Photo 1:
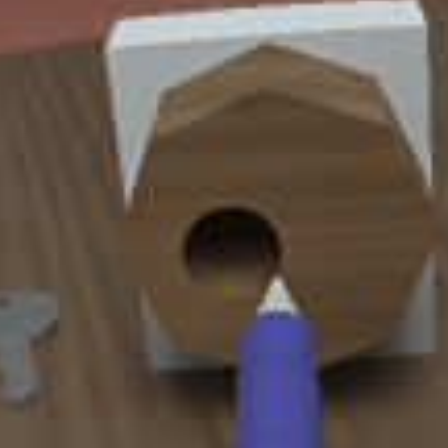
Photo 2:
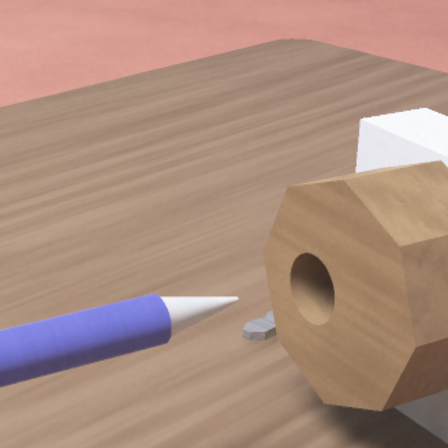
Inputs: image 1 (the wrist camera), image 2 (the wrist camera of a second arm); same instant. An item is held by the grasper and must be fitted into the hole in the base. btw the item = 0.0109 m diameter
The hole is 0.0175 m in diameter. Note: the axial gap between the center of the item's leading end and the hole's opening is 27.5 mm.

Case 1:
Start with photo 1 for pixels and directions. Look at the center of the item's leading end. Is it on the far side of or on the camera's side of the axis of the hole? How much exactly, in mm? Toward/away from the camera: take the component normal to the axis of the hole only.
8.2 mm to the camera's side
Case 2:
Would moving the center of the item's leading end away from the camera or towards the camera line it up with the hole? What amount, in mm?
8.2 mm away
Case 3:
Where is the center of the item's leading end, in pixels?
(277, 281)
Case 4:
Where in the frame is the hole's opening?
(232, 252)
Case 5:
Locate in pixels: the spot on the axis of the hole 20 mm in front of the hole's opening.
(228, 304)
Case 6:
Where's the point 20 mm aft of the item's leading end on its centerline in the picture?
(277, 344)
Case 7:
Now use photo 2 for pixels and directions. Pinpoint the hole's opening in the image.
(311, 289)
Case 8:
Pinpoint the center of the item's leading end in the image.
(237, 299)
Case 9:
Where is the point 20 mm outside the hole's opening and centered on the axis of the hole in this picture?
(242, 306)
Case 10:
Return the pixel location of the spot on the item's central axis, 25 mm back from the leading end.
(137, 324)
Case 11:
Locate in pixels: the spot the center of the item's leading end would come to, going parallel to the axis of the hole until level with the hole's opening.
(336, 274)
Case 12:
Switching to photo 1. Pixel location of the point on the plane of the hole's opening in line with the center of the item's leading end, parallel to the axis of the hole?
(277, 211)
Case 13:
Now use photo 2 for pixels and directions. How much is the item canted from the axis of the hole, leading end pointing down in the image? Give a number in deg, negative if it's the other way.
0
